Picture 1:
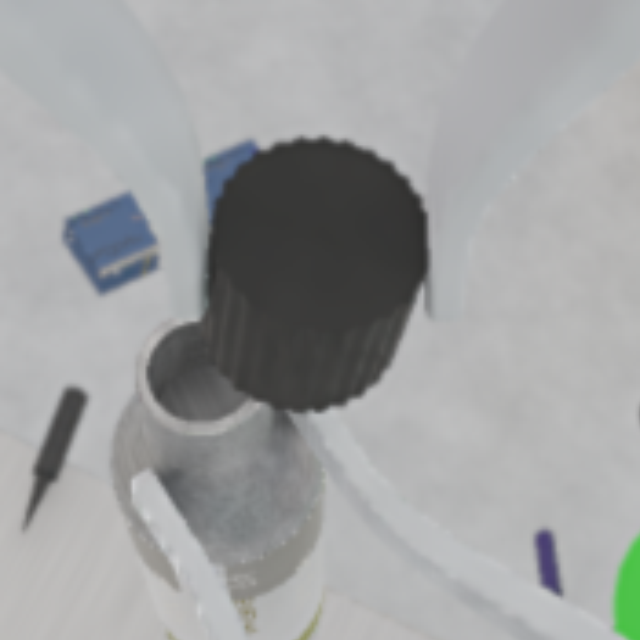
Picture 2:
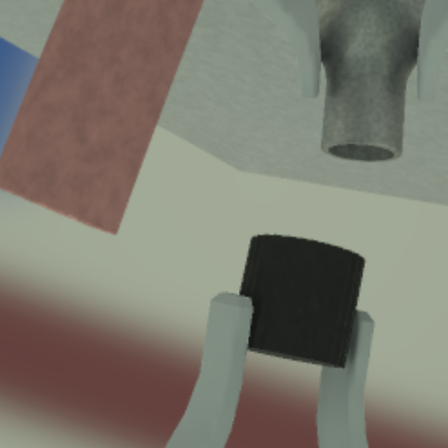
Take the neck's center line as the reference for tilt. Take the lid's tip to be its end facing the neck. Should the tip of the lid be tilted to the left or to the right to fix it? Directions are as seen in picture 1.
The tip should be tilted to the right.

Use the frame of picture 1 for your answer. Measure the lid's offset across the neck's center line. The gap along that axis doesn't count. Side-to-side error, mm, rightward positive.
13.8 mm

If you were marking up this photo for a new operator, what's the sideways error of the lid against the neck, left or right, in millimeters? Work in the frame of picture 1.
Right, 13.8 mm

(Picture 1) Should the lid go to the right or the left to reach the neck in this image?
The left

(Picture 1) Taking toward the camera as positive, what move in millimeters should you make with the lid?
-5.7 mm
